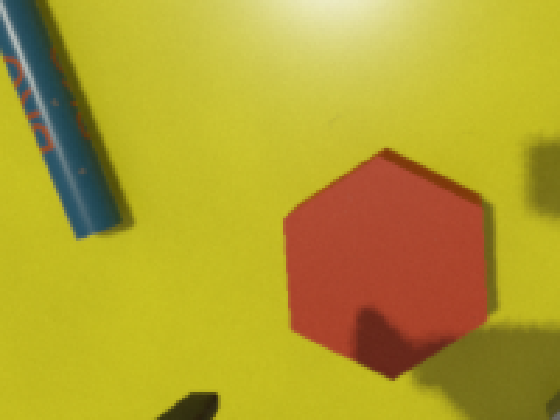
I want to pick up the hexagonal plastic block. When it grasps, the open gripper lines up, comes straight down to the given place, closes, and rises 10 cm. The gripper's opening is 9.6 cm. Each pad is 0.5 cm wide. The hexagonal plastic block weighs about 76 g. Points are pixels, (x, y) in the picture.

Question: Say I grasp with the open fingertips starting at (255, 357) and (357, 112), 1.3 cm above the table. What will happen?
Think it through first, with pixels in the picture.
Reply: Way in: clear.
The fingers overlap it by 0.8 cm from their tips.
They meet a corner or a slope.
That's too steep for friction to hold.
Answer: It slips out as the fingers close.
